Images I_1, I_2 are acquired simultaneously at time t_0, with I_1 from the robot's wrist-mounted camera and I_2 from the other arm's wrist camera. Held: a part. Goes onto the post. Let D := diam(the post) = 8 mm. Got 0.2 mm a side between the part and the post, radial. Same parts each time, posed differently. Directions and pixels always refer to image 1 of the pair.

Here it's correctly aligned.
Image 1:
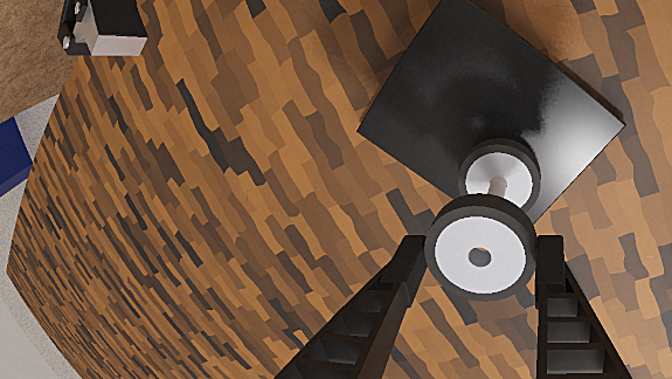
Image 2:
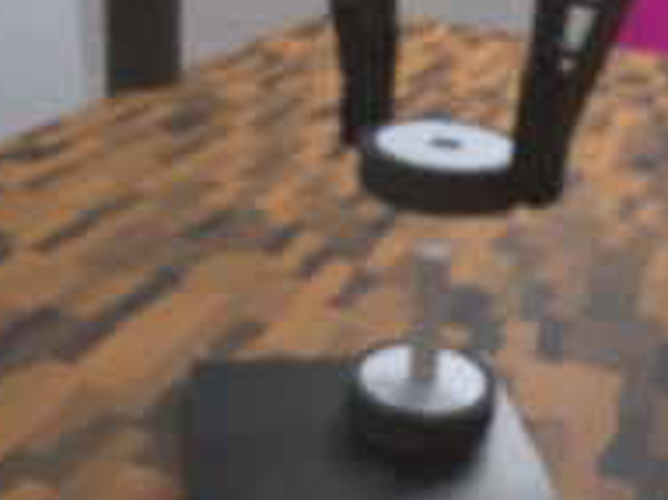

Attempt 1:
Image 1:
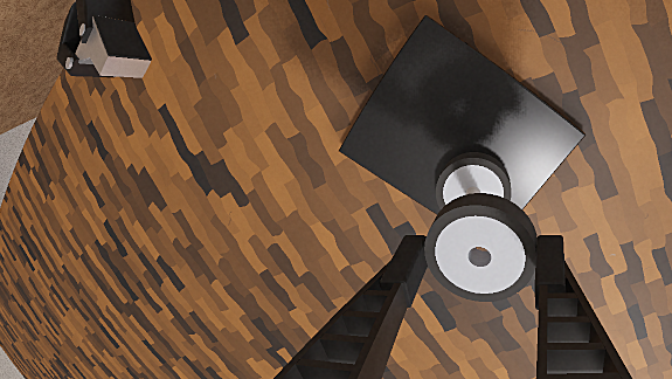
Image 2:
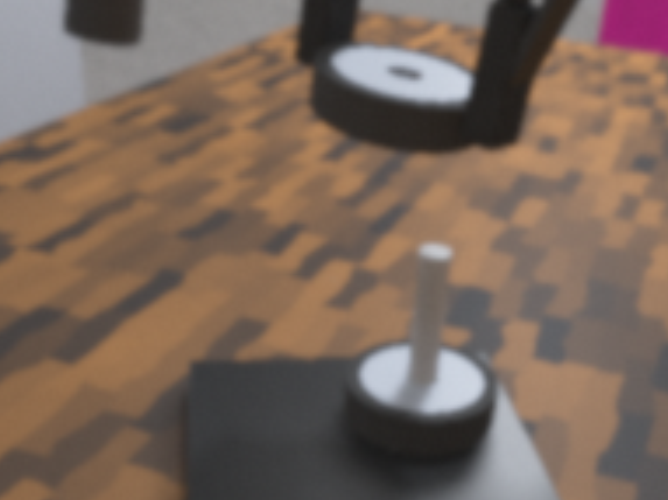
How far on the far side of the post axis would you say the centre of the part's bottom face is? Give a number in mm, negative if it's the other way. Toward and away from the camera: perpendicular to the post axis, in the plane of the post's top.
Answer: -10.1
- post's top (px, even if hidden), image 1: (469, 224)
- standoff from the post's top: 32.6 mm
